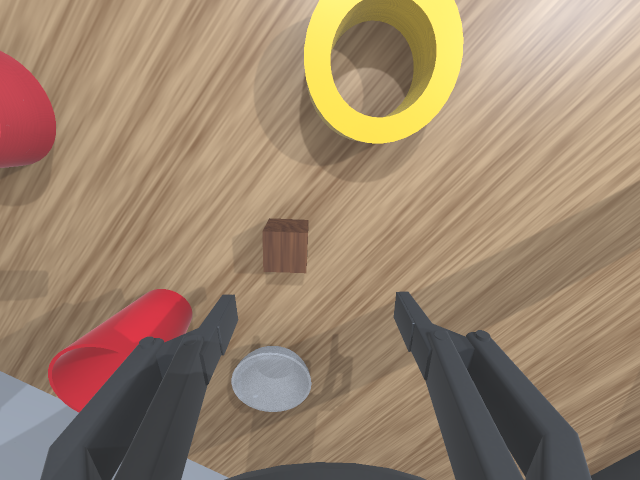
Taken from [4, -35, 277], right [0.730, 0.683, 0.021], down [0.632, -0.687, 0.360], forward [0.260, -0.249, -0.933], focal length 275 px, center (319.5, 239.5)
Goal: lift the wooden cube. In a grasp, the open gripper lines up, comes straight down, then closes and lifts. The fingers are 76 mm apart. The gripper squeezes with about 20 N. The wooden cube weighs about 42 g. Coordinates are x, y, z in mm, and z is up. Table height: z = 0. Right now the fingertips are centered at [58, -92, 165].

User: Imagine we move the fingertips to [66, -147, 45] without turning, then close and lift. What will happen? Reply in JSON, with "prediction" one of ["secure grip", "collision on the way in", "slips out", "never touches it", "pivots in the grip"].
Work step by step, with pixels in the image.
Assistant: Open fingertips: [242, 274] and [322, 273]
Their height above the table: 45 mm
Way in: clear.
Between the pads: nothing. They close 3 mm short of it.
Answer: {"prediction": "never touches it"}

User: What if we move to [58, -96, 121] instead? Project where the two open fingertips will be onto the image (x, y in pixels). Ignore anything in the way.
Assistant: [250, 271] and [370, 269]

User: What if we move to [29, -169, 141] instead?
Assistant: [130, 337] and [257, 335]

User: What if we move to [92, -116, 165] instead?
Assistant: [261, 372] and [402, 369]

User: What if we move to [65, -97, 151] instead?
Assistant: [248, 305] and [389, 302]

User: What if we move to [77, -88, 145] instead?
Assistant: [278, 302] and [412, 299]

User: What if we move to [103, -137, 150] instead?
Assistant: [257, 381] and [380, 378]

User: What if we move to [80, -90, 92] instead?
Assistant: [287, 266] and [389, 264]

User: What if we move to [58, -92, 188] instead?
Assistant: [220, 343] and [409, 339]
